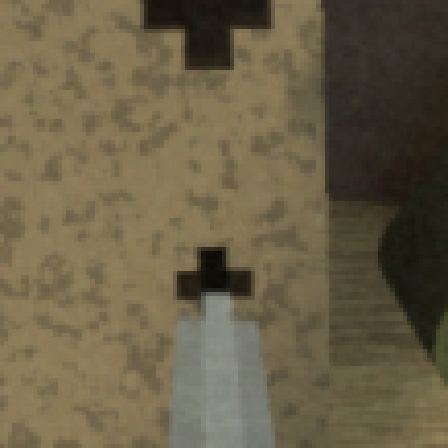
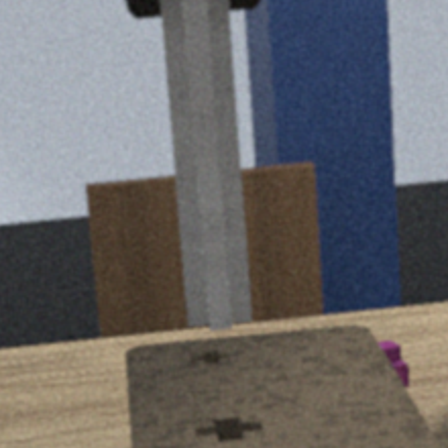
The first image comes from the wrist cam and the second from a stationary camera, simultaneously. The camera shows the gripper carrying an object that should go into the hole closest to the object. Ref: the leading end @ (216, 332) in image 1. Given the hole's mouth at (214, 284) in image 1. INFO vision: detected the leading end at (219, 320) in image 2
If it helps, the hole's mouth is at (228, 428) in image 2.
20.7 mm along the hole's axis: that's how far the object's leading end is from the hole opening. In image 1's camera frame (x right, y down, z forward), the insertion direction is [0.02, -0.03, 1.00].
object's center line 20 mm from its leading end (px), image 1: (218, 378)
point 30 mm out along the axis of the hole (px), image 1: (217, 340)
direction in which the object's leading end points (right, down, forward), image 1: [0.02, -0.03, 1.00]
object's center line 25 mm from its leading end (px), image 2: (209, 187)
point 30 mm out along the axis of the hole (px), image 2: (216, 274)
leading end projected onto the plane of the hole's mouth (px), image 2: (228, 425)
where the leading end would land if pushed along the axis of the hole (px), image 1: (214, 294)
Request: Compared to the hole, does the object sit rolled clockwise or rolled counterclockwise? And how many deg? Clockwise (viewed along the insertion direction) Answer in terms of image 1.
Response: 2 deg clockwise
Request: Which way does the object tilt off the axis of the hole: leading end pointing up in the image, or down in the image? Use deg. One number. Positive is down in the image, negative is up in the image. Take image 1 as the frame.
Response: 0
